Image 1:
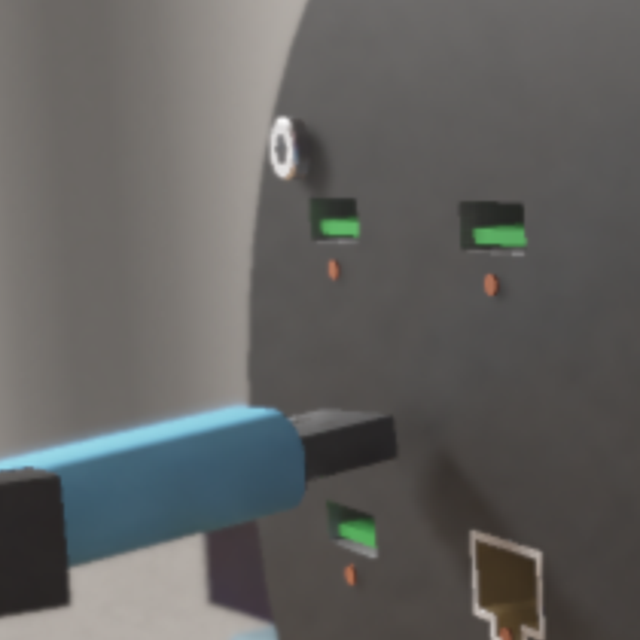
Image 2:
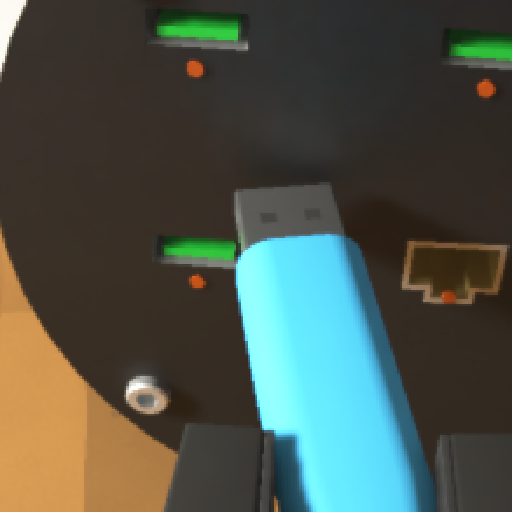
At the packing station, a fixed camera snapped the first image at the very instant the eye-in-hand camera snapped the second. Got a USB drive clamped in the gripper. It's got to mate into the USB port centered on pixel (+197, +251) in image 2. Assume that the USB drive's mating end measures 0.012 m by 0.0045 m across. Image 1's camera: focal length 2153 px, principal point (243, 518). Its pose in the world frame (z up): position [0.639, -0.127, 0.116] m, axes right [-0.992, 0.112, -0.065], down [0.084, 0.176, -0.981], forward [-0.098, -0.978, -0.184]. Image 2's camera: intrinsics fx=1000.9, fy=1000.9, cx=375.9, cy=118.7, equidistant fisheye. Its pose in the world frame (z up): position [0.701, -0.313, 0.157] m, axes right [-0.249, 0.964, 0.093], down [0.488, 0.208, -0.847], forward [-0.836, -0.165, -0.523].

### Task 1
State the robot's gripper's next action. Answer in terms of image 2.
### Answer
Swing the USB drive's back end 12° to the left and 3° nearer to the camera, pivoting on its leading end. Shift the USB drive 0.0100 m to the left and 0.0132 m further from the camera. Then slide it straight in.
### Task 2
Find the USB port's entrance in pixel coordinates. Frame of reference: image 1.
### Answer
(350, 528)
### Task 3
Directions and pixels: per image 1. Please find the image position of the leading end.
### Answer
(361, 432)
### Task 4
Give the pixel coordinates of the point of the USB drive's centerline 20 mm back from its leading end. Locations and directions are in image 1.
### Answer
(199, 473)
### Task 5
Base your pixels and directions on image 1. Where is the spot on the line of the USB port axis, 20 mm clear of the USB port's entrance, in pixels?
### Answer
(179, 553)
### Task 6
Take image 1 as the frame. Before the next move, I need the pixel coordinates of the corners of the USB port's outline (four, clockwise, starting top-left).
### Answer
(326, 499), (373, 515), (376, 559), (328, 541)
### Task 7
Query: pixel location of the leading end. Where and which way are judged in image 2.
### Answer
(283, 199)
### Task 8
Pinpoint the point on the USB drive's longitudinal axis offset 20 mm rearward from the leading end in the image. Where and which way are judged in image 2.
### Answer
(310, 316)
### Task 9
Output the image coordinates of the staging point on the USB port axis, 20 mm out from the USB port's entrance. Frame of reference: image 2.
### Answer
(177, 357)
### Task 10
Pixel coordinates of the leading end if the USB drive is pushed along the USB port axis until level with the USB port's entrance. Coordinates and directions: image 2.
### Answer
(284, 184)
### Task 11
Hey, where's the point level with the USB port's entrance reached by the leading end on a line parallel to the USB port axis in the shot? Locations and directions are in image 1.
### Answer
(390, 429)
